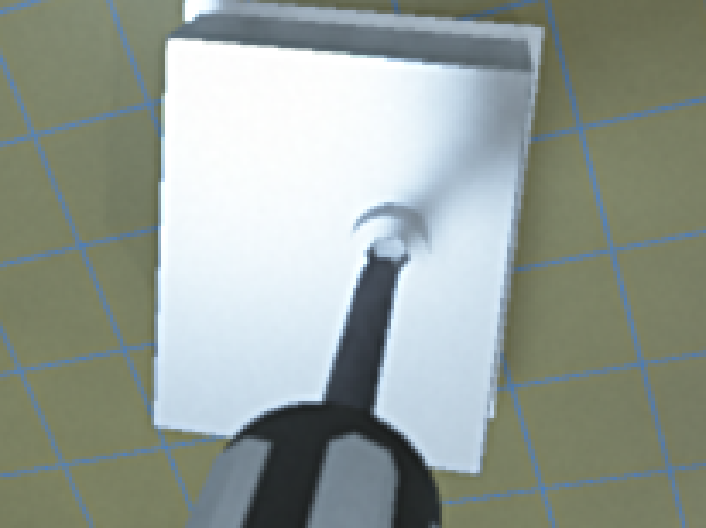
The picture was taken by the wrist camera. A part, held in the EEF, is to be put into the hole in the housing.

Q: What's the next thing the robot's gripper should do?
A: Swing the part's back end 4 degrees away from the camera, pivoting on its tip. Roll it 3 degrees clockwise, as seen from its back end. Shift the part 0.6 mm right. Then guide it straight in.
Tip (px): [379, 272]
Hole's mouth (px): [387, 256]
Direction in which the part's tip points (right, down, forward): [0.19, -0.21, 0.96]
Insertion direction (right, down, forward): [0.19, -0.28, 0.94]
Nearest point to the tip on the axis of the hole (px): [383, 273]
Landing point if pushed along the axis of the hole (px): [382, 255]
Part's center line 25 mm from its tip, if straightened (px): [361, 356]
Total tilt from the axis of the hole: 4 degrees
